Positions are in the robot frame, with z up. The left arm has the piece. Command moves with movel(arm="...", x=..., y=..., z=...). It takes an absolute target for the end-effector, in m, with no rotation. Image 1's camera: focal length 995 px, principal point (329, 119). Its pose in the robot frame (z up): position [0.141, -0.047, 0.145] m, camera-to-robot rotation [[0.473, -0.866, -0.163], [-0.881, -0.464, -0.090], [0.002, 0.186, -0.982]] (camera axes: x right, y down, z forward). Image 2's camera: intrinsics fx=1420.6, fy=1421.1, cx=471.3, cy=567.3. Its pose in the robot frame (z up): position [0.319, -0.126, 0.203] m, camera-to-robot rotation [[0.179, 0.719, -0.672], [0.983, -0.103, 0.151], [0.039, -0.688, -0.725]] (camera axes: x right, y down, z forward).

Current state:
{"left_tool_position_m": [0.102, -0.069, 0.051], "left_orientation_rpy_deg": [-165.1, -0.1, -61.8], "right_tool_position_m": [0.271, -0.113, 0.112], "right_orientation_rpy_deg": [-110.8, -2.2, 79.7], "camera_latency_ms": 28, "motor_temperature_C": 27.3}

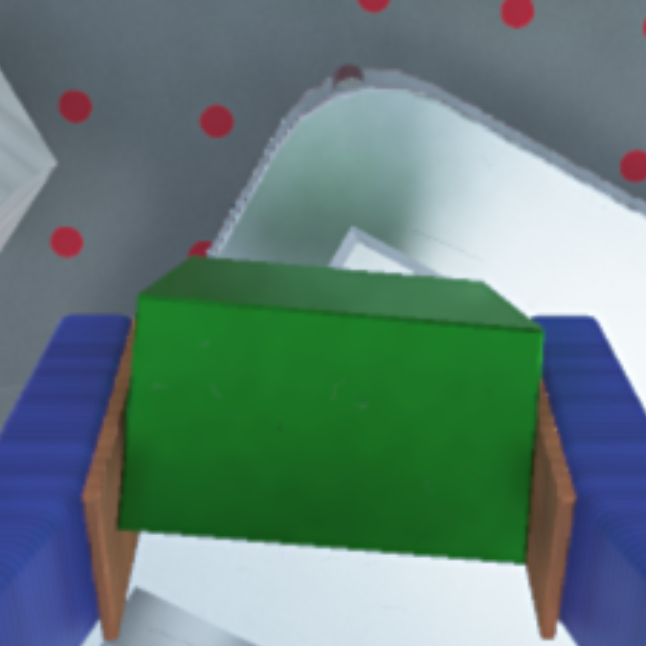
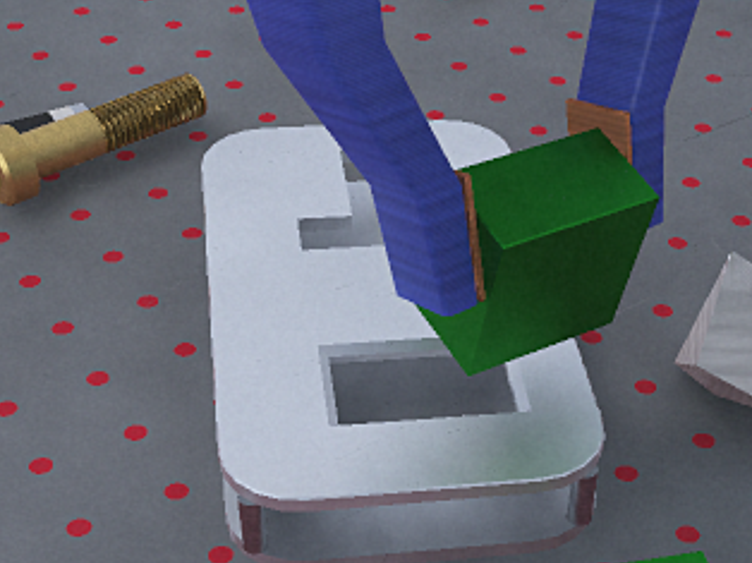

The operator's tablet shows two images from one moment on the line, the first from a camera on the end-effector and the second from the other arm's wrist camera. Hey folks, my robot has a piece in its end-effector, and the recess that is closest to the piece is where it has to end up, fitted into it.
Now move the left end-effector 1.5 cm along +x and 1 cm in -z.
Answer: movel(arm="left", x=0.117, y=-0.069, z=0.041)
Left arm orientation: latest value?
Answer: [-165.1, -0.1, -61.8]
